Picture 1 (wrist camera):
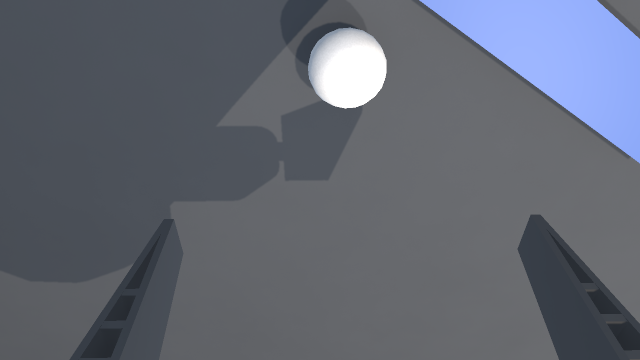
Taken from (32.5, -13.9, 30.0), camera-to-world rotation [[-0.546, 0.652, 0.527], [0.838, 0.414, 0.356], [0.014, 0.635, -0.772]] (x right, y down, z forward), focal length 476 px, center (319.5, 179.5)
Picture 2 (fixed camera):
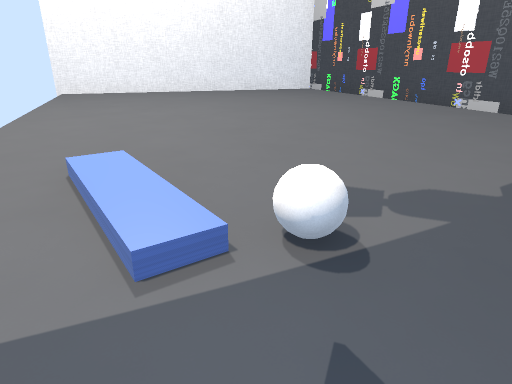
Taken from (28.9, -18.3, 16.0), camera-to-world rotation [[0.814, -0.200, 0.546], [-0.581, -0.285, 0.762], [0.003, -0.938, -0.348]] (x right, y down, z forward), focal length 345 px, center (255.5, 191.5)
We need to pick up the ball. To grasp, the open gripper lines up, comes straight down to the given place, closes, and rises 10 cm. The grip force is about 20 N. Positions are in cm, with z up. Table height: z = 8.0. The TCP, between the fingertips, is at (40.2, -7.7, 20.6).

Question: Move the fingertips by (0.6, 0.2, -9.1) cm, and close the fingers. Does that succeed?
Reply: No

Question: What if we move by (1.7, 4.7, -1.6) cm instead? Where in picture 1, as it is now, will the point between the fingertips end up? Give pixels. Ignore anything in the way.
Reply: (426, 278)

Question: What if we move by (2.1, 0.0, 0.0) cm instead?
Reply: (311, 275)

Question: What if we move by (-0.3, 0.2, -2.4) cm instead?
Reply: (358, 177)

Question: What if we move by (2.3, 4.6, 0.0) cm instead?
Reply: (421, 323)
